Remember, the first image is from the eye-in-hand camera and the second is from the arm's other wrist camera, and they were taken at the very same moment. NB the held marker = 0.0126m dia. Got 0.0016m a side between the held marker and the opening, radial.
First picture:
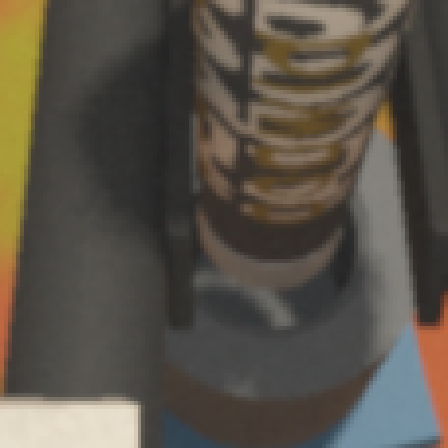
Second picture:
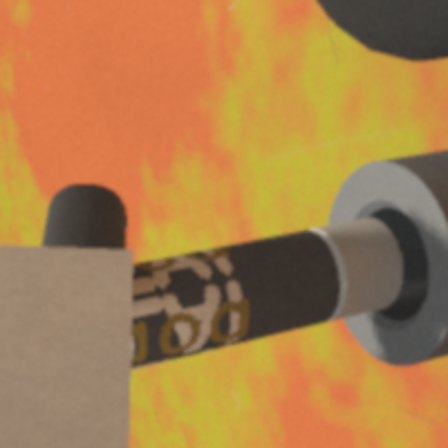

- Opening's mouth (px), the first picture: (270, 235)
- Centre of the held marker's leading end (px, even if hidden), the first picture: (269, 221)
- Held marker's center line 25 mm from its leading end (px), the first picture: (281, 137)
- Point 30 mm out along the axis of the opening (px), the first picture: (285, 131)
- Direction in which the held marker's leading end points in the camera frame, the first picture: [0.00, 0.41, 0.91]
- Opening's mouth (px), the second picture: (385, 266)
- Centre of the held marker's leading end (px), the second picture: (378, 262)
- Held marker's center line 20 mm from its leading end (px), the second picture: (253, 290)
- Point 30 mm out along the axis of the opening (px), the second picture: (190, 309)
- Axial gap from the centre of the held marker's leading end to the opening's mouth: 0.2 mm
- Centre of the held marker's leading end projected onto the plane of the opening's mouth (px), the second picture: (379, 262)
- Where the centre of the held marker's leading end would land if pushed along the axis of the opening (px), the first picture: (269, 221)
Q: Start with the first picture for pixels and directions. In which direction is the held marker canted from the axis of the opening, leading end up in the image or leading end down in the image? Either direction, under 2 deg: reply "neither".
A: neither
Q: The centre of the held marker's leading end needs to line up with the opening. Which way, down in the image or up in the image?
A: Down
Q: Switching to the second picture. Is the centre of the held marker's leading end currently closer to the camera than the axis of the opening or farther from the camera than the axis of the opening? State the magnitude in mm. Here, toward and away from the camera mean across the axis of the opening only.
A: 1.0 mm farther
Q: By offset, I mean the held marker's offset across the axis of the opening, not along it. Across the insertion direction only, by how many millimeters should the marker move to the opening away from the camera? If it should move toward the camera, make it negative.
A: -1.0 mm
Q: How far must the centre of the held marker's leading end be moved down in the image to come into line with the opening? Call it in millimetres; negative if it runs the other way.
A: 0.7
